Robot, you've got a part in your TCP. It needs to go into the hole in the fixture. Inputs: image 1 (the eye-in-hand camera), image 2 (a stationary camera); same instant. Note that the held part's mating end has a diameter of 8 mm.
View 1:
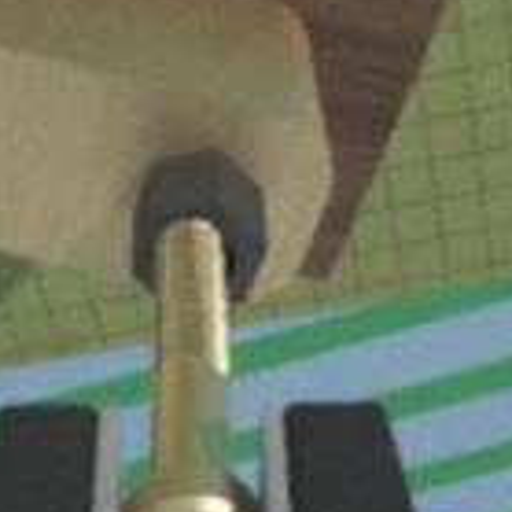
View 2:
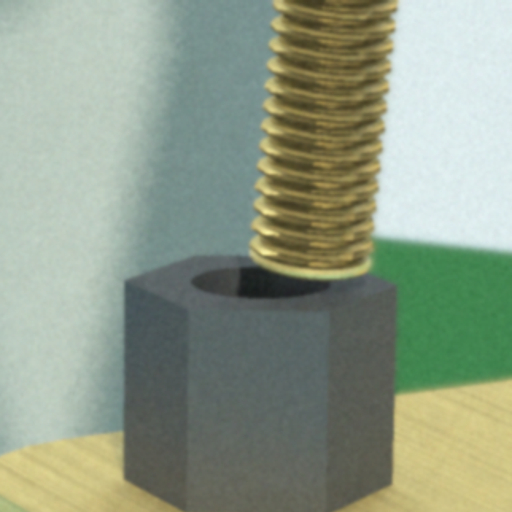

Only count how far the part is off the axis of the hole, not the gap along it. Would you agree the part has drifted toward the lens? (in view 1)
Yes
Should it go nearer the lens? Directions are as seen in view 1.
No
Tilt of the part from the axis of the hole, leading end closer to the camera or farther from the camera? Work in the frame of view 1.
Farther
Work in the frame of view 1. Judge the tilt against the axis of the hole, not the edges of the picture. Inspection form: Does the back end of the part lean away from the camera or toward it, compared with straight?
The back end leans 6° toward the camera.
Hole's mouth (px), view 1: (199, 261)
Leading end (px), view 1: (190, 247)
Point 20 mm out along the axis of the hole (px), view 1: (201, 368)
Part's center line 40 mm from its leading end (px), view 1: (191, 454)
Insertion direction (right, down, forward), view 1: [0.06, -0.58, 0.81]
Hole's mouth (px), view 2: (260, 282)
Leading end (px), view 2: (310, 262)
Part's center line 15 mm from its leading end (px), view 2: (333, 29)
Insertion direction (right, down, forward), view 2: [-0.01, 0.95, 0.31]
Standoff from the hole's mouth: 2 mm
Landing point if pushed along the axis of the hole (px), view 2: (309, 288)
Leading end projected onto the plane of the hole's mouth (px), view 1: (190, 239)
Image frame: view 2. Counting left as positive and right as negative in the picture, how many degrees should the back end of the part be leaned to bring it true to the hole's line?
5°
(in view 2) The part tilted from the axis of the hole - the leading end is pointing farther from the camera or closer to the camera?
Farther
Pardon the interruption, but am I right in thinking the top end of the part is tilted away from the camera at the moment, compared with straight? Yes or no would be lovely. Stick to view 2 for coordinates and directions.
No
